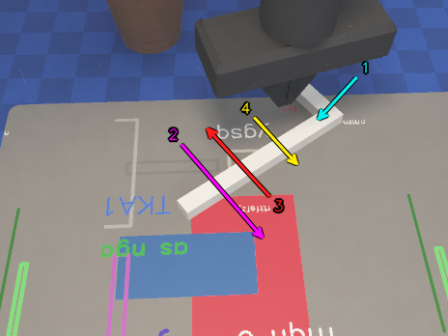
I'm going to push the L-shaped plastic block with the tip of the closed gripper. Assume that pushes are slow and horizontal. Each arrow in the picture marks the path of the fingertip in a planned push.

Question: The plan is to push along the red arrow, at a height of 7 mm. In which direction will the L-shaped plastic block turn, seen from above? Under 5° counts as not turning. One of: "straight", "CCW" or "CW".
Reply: CW
